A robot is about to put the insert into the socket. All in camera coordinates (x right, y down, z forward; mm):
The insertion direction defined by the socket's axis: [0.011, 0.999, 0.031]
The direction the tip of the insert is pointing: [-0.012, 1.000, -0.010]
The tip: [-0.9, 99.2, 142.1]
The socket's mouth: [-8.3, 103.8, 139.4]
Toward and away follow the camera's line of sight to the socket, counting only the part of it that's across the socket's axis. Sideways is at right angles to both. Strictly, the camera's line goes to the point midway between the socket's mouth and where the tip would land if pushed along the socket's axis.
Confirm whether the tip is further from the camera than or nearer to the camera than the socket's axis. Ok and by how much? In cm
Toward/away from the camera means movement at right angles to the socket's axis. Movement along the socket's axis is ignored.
Further, 0.3 cm
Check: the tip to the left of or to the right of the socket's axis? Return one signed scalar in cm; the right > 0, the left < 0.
0.8
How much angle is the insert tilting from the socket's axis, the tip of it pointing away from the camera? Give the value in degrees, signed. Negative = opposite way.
-2
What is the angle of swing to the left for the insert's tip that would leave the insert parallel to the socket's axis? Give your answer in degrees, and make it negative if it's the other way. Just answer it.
-1
